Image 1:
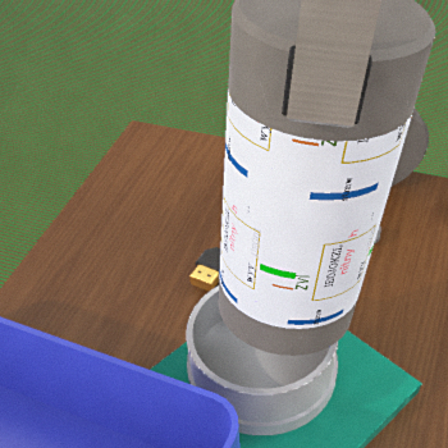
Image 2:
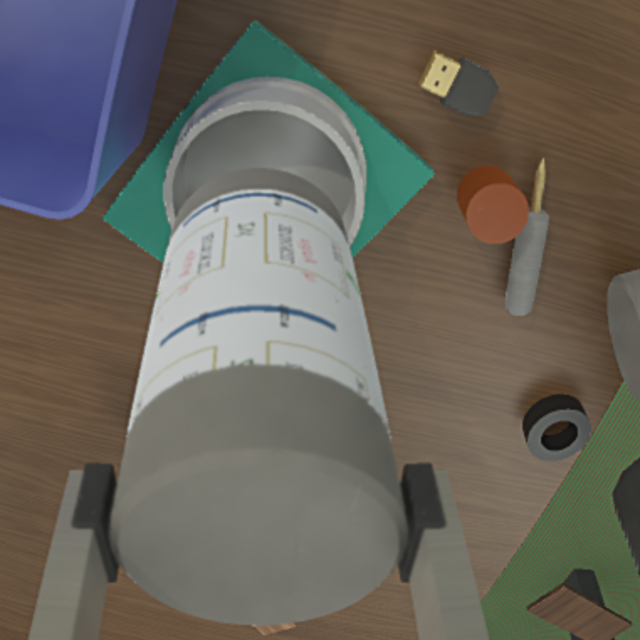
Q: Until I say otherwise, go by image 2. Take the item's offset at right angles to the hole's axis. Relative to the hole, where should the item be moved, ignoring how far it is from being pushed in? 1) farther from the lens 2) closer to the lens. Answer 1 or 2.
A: 2
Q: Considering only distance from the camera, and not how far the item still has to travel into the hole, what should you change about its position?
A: Move it closer to the camera
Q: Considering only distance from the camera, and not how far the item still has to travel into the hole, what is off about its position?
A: It is too far from the camera
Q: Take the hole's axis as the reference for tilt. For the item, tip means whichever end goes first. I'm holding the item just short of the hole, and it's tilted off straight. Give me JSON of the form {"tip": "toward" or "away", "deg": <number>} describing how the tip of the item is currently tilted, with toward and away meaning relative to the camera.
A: {"tip": "toward", "deg": 4}
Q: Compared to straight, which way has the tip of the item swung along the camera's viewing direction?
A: Toward the camera
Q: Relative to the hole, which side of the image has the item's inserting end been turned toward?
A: Left
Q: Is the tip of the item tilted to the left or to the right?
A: The tip is tilted to the left.
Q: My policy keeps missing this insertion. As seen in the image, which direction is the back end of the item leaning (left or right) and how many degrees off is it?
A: Right, 6 degrees
